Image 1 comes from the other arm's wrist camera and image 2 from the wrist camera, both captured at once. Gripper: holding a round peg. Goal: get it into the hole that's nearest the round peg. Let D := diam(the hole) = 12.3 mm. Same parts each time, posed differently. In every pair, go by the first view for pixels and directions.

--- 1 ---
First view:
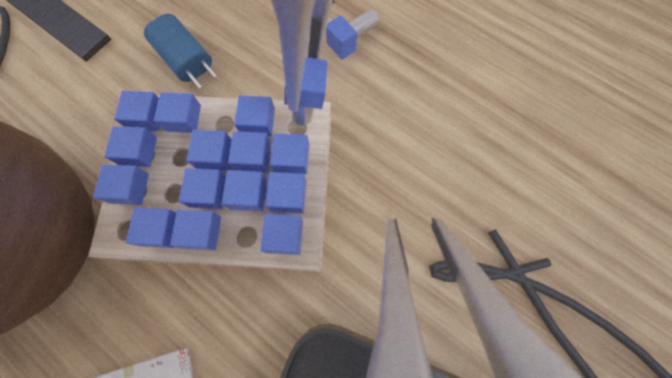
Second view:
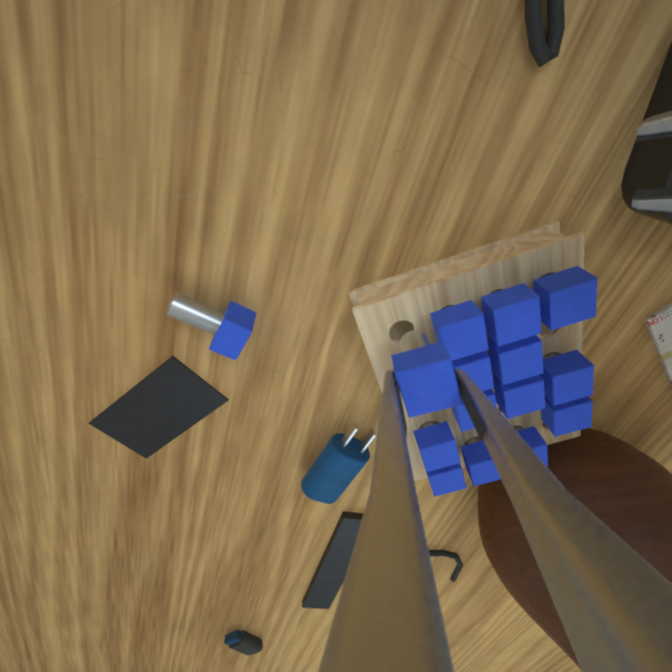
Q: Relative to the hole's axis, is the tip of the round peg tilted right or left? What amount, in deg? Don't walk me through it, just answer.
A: left, 10°
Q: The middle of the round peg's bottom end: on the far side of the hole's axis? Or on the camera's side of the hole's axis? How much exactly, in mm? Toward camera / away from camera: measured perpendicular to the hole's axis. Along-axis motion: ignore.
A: camera's side, 3.6 mm

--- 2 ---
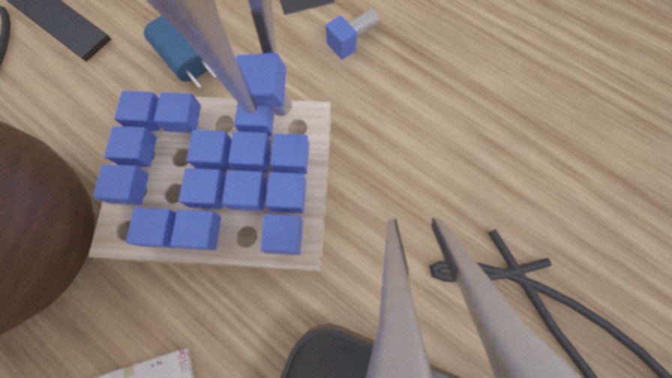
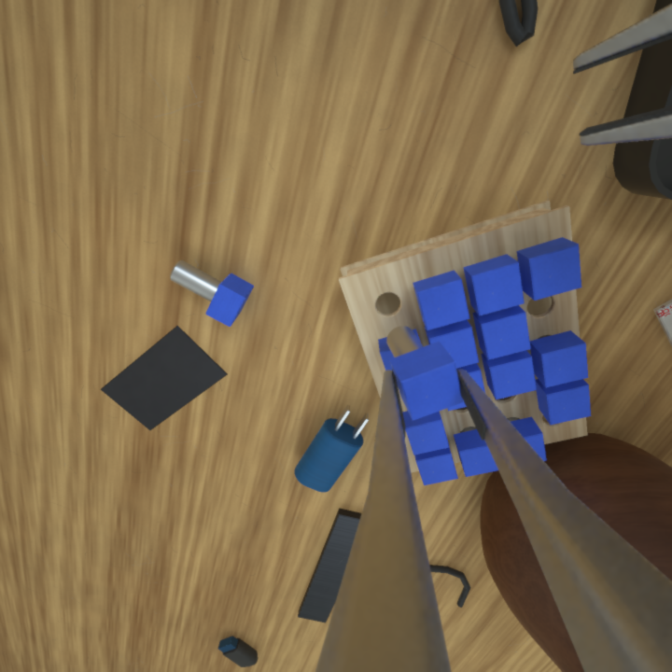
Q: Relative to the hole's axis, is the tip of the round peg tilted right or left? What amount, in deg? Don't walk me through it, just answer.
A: right, 10°

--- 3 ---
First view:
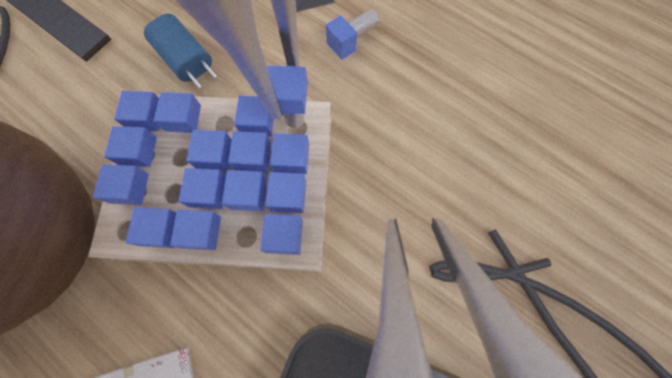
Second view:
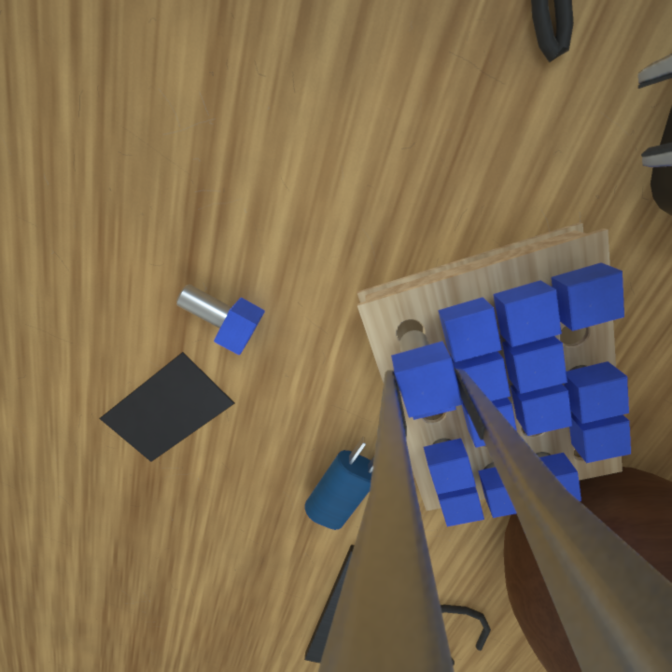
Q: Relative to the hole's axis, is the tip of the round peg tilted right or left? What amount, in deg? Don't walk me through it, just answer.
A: 0°
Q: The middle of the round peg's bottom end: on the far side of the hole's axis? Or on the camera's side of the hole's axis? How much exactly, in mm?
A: 0.0 mm

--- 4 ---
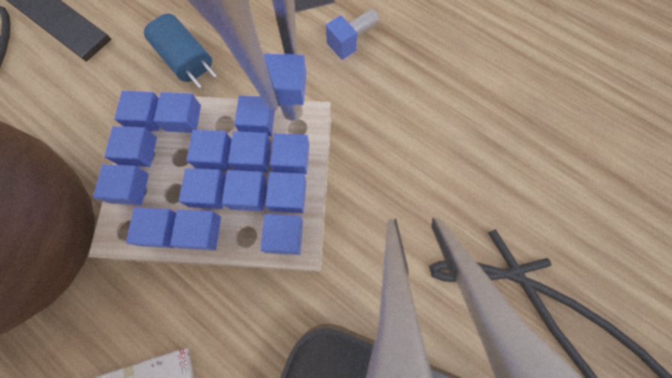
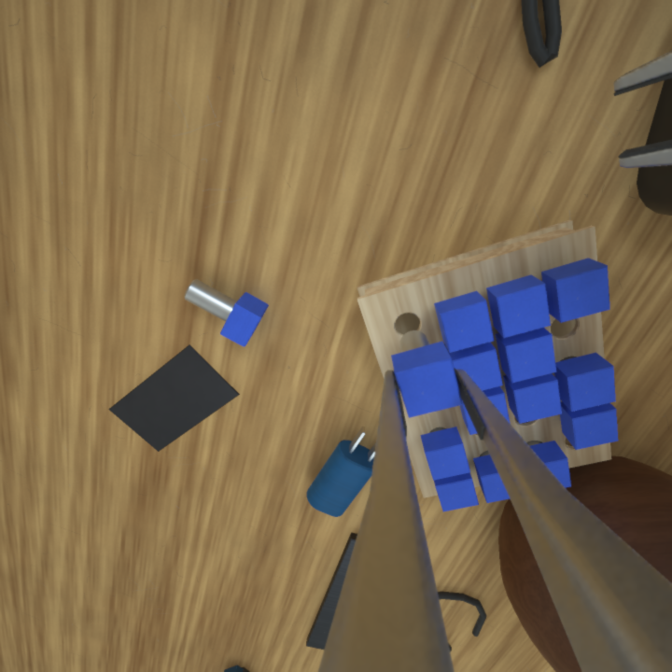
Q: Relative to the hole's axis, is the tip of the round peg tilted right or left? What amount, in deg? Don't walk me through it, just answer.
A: 0°
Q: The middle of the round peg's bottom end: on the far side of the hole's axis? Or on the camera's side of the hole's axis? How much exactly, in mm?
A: camera's side, 0.1 mm
